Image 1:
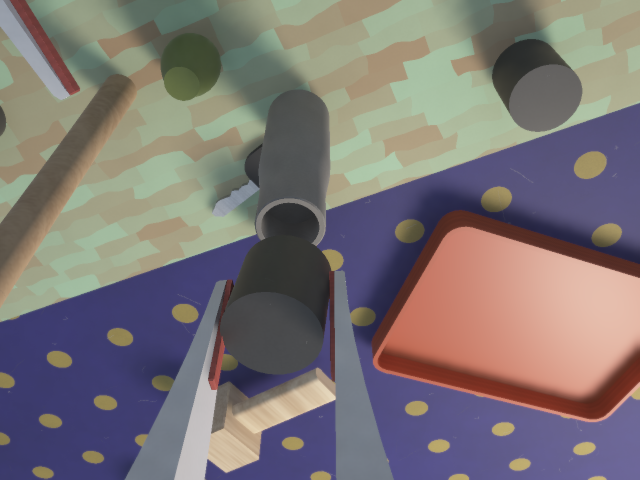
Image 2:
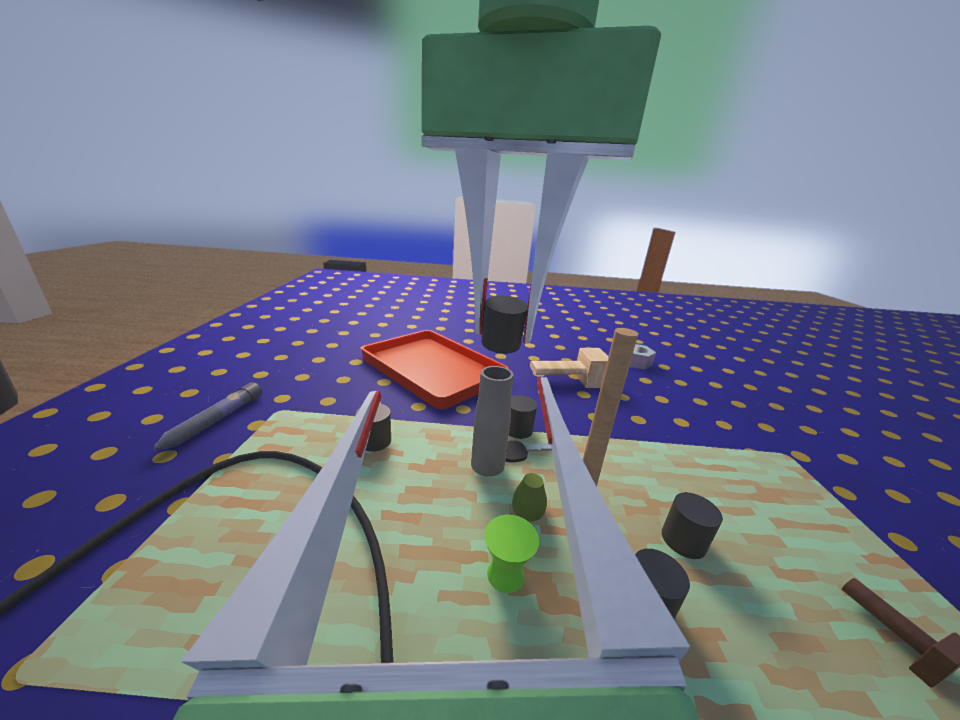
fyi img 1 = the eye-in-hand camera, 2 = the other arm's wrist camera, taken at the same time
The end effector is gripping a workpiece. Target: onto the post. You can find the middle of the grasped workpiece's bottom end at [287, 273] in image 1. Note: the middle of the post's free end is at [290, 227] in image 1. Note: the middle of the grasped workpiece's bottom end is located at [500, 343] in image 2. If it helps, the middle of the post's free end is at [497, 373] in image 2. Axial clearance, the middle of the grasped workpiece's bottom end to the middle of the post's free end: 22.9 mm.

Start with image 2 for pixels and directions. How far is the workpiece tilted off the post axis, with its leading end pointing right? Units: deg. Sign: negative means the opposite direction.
-3
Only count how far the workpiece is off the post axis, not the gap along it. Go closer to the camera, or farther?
Closer.
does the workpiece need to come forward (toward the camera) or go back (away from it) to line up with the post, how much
forward, 1.4 mm
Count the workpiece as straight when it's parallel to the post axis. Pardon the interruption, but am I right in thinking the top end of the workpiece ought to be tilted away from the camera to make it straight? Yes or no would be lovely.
Yes
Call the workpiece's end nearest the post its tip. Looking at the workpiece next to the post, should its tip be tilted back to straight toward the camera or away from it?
Its tip should be tilted back toward the camera.
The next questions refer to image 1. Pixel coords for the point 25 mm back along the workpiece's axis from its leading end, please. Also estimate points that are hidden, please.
[274, 323]
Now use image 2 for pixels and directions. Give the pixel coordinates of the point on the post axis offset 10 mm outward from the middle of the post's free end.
[498, 360]
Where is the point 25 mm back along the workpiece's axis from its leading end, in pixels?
[505, 310]
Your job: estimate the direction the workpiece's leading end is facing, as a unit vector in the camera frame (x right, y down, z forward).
[-0.10, 0.83, 0.55]
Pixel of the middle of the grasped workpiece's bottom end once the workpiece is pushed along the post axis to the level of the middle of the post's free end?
[497, 372]
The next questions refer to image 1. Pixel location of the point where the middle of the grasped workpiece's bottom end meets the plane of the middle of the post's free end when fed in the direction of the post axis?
[290, 230]
